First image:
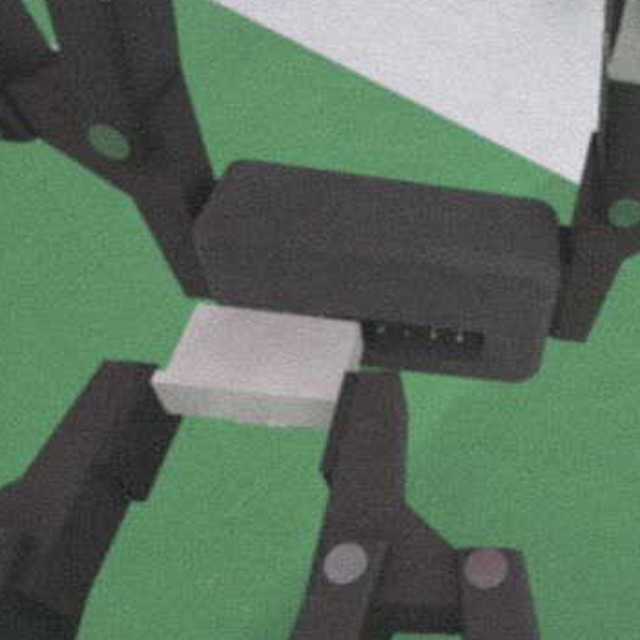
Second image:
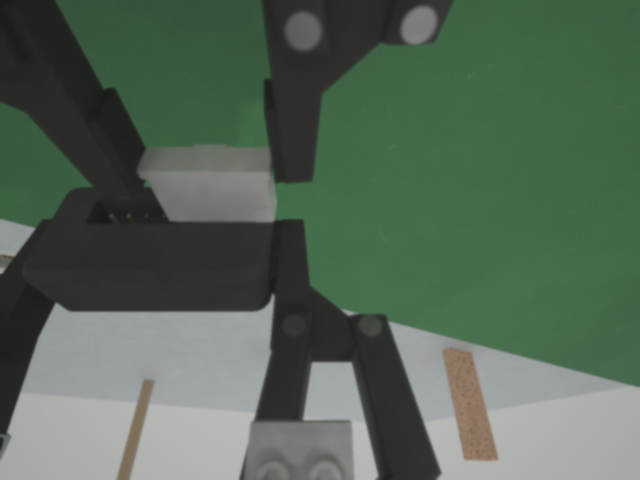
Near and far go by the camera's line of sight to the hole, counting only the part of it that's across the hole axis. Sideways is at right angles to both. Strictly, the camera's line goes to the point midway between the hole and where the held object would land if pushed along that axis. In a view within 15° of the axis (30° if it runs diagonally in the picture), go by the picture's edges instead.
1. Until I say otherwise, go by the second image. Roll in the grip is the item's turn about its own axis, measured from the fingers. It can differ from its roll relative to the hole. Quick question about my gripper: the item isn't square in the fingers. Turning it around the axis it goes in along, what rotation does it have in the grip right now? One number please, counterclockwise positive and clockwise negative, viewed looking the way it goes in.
-6.7°

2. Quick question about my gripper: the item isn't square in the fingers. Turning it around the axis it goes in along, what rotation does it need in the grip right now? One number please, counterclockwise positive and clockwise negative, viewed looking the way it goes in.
6.7°

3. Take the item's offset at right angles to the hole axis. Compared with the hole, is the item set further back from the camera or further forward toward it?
Further forward

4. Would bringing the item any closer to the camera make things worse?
Yes

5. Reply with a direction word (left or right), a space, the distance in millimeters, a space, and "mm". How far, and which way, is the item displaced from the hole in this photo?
right 16.0 mm

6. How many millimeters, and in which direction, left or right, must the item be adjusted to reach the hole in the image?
16.0 mm, left

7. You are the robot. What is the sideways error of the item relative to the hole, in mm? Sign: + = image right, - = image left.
+16.0 mm
